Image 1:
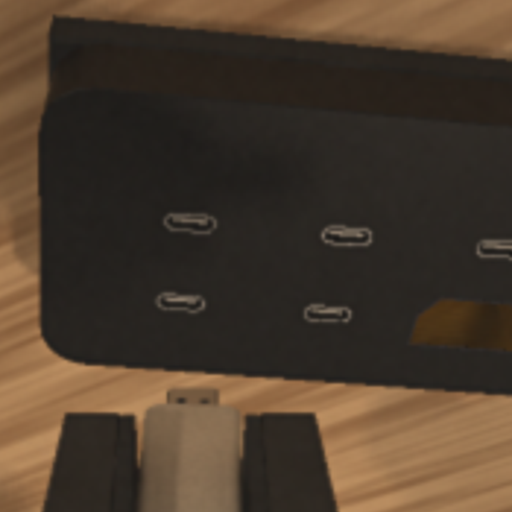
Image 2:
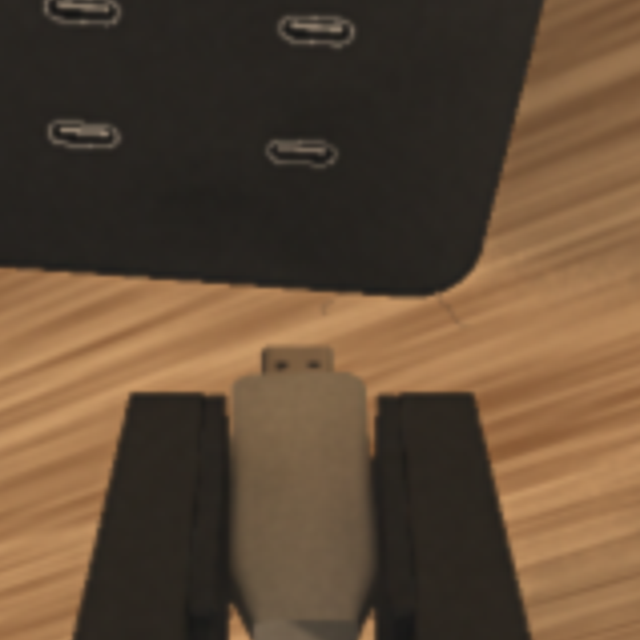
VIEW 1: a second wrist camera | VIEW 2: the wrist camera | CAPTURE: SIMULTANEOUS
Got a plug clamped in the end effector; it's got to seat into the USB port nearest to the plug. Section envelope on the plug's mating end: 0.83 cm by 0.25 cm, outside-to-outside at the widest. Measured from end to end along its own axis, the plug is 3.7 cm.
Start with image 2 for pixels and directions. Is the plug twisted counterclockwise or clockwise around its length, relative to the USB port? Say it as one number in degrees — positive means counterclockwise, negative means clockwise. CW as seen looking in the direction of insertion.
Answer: 6

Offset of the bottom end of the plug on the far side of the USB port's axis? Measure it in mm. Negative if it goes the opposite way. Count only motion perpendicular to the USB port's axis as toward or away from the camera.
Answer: -3
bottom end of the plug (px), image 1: [193, 392]
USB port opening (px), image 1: [190, 223]
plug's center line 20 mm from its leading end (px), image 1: [190, 487]
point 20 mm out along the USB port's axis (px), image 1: [190, 286]
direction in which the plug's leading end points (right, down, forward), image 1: [0.02, -0.62, 0.79]
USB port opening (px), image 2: [301, 152]
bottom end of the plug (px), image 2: [296, 351]
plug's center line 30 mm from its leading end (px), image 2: [303, 574]
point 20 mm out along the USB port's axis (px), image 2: [301, 240]
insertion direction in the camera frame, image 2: [0.00, -0.65, 0.76]
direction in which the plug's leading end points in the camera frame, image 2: [-0.02, -0.68, 0.74]
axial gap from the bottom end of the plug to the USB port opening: 44 mm
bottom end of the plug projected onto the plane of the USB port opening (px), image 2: [297, 136]
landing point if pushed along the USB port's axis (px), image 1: [193, 234]

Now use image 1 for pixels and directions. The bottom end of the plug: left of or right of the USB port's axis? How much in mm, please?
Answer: right, 1 mm
